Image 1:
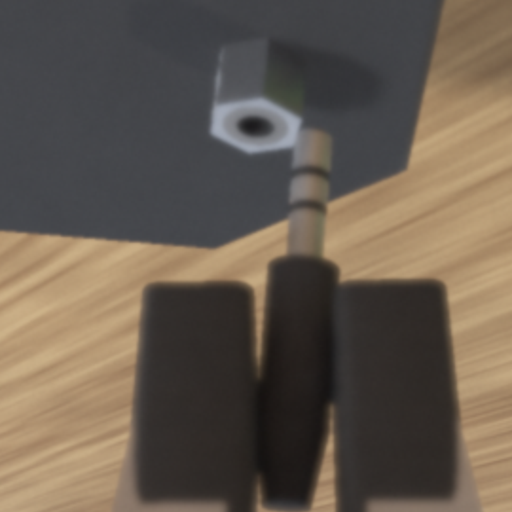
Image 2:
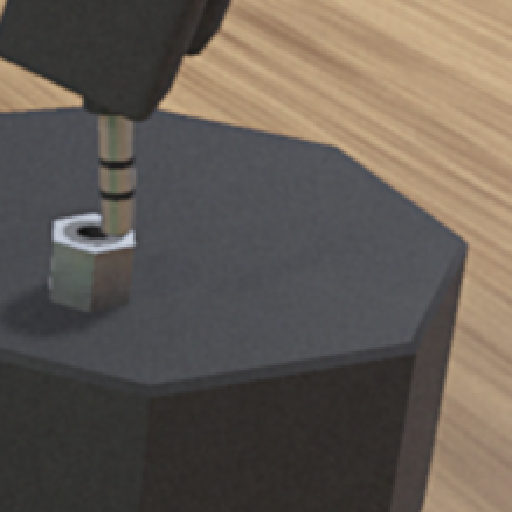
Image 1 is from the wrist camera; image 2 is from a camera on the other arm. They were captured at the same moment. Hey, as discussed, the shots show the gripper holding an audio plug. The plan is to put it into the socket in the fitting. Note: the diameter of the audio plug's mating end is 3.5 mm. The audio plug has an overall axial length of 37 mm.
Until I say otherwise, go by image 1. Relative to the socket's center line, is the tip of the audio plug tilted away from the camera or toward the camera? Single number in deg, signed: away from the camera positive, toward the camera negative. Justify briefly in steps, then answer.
Tip at (313, 134)
30 mm back along its center line: (291, 433)
If it were straight, that would be at (289, 423)
The difference has a component of 10.7 px away from the camera
At about 3.96 px/mm, that's 10.7 / 3.96 = 2.7 mm
Its rear end leans asin(2.7 / 30) = 5° that way, so its tip points toward the camera
Answer: -5
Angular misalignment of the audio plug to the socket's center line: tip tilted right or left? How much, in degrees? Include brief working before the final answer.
Tip at (313, 134)
30 mm back along its center line: (291, 433)
If it were straight, that would be at (289, 423)
The difference has a component of 3.6 px right
At about 11.18 px/mm, that's 3.6 / 11.18 = 0.3 mm
Its rear end leans asin(0.3 / 30) = 1° that way, so its tip points left
Answer: 1 deg left
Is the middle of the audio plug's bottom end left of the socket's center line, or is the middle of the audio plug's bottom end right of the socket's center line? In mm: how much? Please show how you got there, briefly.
Tip at (313, 134), socket at (255, 126)
Gap along the axis ≈ 3.5 mm
Pushed straight in, it lands at (316, 103)
Its miss has a component of 58.4 px right
Scale that way ≈ 10.09 px/mm
Offset = 58.4 / 10.09 = 5.8 mm
Answer: 5.8 mm right
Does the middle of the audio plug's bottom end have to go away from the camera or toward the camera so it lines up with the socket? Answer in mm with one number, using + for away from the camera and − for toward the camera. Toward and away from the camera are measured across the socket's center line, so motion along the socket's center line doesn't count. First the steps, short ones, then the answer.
Image 1: tip at (313, 134), socket at (255, 126)
Image 2: tip at (117, 232), socket at (93, 232)
Let g be the gap along the axis, d the offset away from image 1's camera, and s the offset to the right in image 1
s ≈ 5.8 mm
In image 1 it looks 0.1 mm out along the axis: 0.83 g + 0.55 d - 0.01 s = 0.1
In image 2 it looks 2.4 mm across the axis (right is positive): -0.93 d - 0.37 s = 2.4
Solving: g = 3.4 mm, d = -4.9 mm
Answer: 4.9
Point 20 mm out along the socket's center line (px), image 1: (237, 304)
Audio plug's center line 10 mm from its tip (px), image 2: (116, 142)
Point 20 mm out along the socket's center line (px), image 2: (107, 58)
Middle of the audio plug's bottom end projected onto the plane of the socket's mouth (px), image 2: (115, 263)
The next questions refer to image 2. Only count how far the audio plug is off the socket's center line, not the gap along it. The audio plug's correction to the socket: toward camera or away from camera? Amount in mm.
Away from camera, 7.2 mm.
